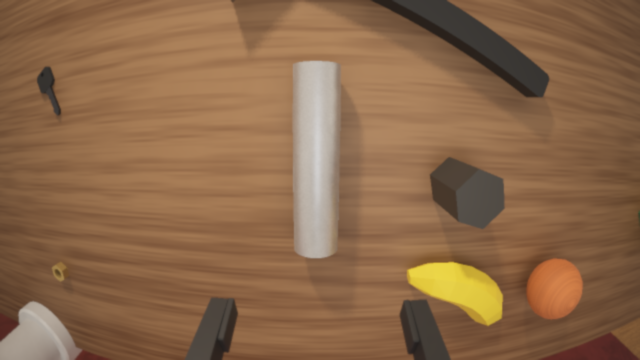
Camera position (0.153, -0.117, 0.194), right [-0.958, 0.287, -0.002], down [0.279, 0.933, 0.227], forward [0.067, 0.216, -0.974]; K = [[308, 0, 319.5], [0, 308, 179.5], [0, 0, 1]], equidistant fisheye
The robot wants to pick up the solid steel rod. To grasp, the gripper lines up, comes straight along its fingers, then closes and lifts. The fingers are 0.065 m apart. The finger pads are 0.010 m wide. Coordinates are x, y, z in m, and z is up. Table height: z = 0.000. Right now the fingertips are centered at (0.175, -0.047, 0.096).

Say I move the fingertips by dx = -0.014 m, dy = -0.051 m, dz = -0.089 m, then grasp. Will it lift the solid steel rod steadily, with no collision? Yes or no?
Yes

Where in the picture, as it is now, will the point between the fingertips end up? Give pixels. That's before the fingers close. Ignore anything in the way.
(317, 143)

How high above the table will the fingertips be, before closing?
0.007 m
